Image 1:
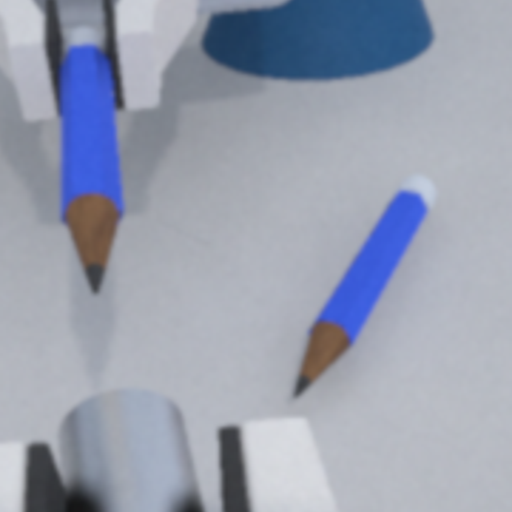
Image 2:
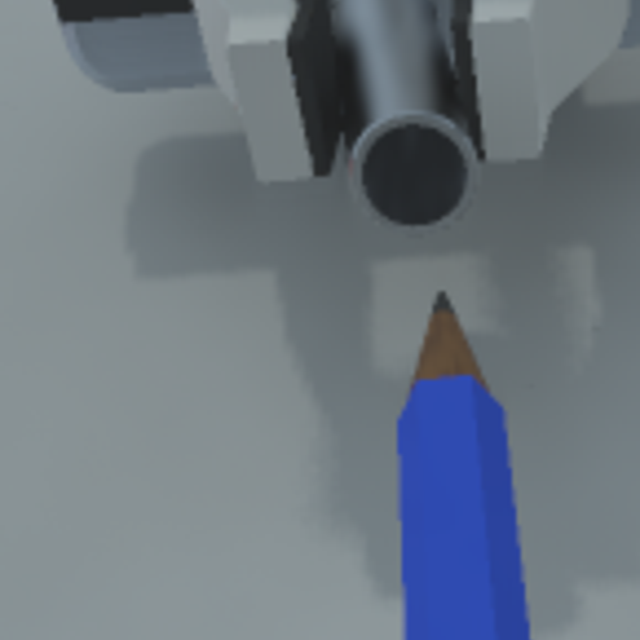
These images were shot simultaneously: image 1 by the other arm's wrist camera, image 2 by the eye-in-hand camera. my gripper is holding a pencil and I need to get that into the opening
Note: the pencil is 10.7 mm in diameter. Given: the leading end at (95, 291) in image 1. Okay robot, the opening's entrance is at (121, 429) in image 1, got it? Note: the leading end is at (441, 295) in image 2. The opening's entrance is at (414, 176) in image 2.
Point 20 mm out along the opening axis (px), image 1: (103, 324)
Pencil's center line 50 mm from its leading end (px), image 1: (88, 132)
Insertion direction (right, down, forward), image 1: [0.19, 0.71, -0.68]
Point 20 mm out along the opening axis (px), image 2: (431, 260)
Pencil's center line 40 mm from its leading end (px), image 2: (461, 554)
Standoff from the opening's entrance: 27.5 mm
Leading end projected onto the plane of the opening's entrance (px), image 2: (417, 177)
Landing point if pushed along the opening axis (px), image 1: (118, 430)
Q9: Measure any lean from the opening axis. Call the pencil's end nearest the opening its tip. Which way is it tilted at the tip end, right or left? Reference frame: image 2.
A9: right
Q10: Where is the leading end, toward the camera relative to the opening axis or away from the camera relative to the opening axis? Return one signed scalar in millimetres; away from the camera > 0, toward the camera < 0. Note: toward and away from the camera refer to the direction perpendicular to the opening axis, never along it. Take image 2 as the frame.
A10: 0.1
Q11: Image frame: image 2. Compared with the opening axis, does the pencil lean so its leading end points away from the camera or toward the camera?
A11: Toward
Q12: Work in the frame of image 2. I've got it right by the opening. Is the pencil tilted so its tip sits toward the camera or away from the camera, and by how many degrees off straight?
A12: Tip toward the camera, 2.6°
